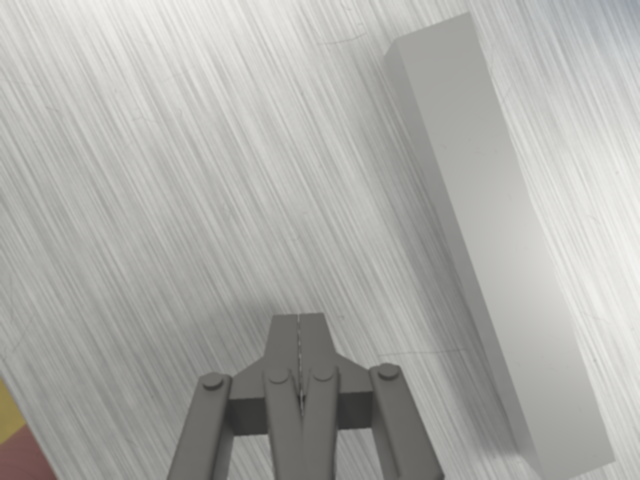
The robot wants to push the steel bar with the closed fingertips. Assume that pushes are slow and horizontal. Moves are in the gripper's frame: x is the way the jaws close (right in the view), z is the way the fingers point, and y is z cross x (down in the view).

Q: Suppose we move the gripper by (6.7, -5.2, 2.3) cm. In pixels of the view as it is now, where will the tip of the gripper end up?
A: (526, 120)

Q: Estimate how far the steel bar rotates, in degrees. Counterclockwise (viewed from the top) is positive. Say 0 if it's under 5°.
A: -30

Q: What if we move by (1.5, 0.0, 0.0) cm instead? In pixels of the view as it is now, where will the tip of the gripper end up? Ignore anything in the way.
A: (351, 328)

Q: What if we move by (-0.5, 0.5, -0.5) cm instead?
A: (282, 356)

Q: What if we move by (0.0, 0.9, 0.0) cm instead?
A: (300, 355)

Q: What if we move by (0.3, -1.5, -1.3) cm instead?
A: (310, 313)

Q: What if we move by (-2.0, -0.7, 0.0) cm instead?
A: (226, 313)

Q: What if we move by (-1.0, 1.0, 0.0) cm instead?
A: (265, 359)
